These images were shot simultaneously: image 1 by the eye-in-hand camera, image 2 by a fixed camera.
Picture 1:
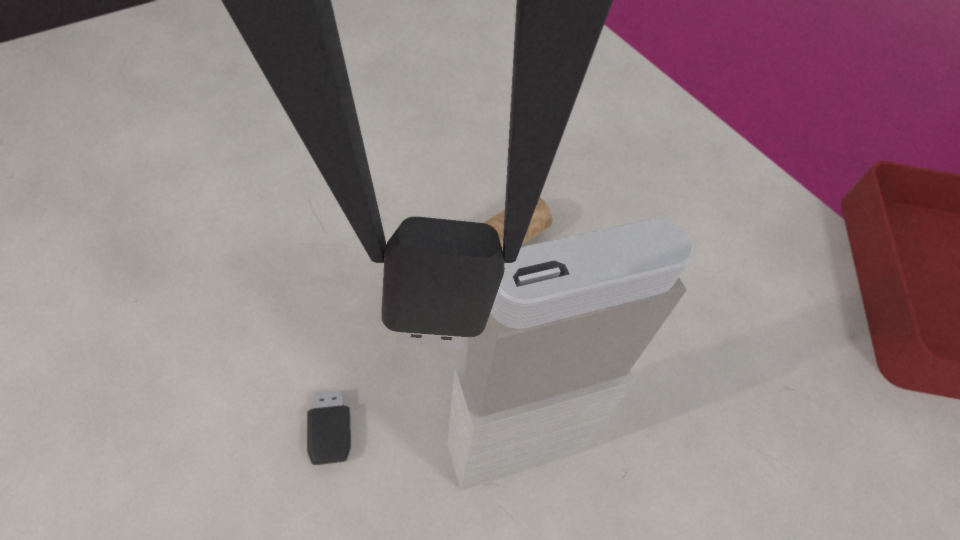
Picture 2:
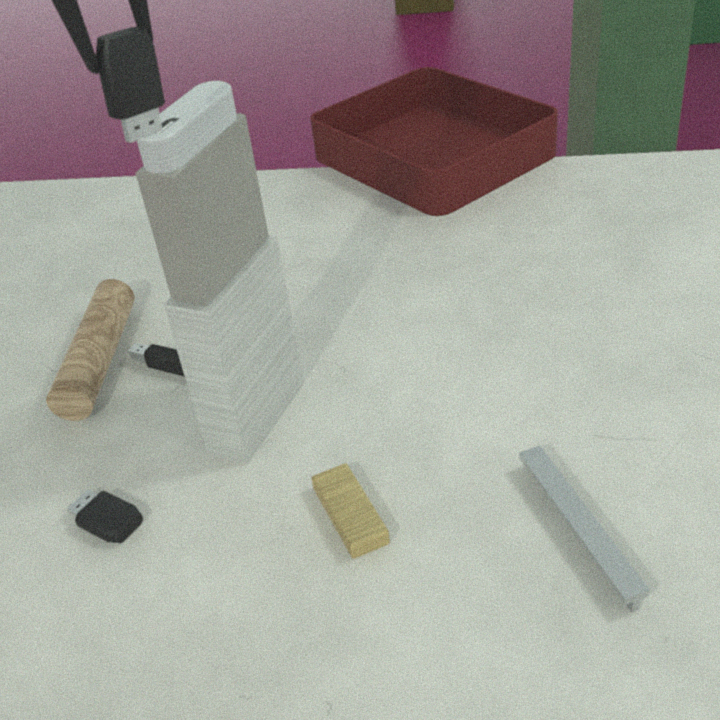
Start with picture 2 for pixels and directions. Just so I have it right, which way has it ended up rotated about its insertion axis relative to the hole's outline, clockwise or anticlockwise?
Clockwise
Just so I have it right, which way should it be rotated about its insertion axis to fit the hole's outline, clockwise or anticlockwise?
Anticlockwise
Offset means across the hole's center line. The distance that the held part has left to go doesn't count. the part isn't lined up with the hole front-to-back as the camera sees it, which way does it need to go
back, away from the camera
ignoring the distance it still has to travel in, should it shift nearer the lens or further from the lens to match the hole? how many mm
further from the lens, 36.8 mm
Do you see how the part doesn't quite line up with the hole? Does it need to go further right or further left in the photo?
It needs to go further right.
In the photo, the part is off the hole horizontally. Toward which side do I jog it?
The right side
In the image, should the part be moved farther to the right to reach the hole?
Yes
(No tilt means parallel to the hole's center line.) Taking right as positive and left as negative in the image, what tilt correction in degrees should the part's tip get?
3°
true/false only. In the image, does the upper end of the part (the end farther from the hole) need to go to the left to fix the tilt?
true
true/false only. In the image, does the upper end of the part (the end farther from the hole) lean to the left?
false
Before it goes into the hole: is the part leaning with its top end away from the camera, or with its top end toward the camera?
away
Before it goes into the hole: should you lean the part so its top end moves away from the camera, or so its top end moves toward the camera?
toward
